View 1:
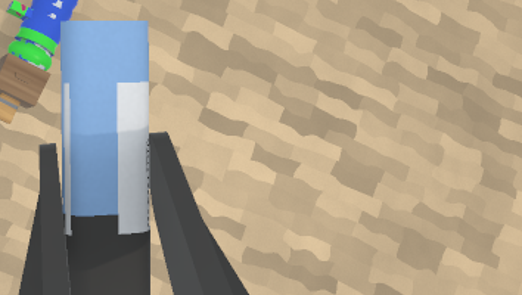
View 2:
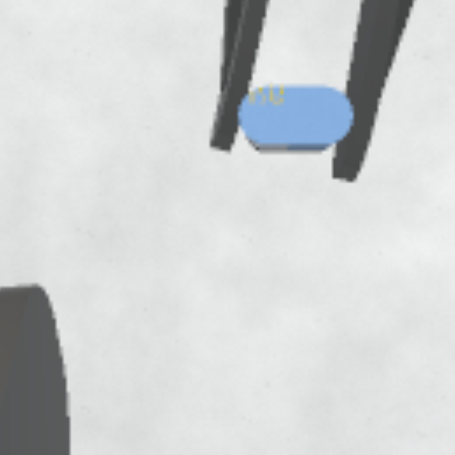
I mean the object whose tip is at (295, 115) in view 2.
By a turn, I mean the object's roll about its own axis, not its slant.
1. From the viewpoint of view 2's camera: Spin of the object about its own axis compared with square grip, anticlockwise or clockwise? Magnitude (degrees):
anticlockwise, 14°
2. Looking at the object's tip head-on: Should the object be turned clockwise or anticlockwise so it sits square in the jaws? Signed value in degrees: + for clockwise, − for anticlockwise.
14
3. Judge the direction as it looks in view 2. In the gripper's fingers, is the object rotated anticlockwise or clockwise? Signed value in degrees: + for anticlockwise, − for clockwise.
14
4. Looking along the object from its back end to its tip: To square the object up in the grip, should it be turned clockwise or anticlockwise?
anticlockwise
